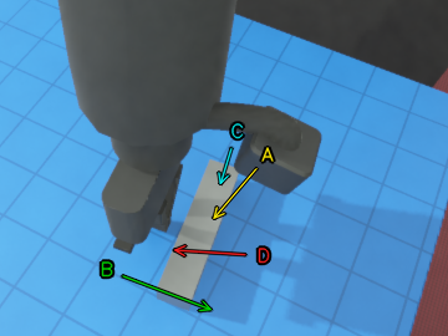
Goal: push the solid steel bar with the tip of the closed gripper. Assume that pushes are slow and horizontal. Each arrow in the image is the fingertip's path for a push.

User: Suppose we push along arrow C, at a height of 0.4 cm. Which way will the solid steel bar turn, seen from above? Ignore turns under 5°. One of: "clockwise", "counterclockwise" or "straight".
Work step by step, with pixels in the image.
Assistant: The push goes from [231, 148] to [220, 183].
In the image, it goes mostly down.
The center of mass is at [199, 231]. Projected to the push's height, it's at [199, 236].
The push's line passes through the center of mass.
Pushing down, through the center of mass, slides it with almost no turn.
Answer: straight
